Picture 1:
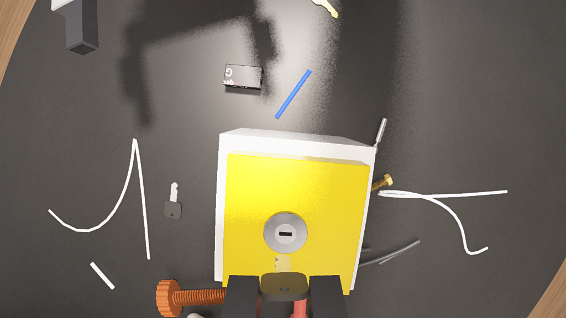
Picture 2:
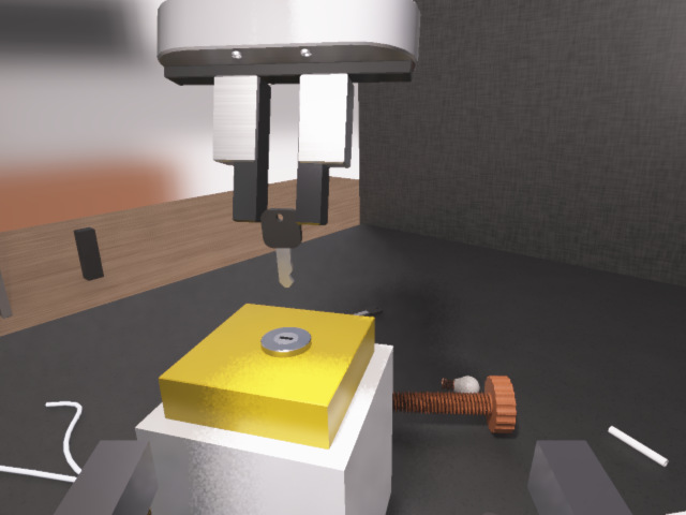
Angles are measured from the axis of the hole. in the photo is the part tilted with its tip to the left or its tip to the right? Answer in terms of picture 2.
right
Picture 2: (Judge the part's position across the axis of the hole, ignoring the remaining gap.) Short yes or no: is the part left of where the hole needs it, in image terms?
No
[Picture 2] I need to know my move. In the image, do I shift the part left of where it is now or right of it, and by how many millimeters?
Left of it, 2.7 mm
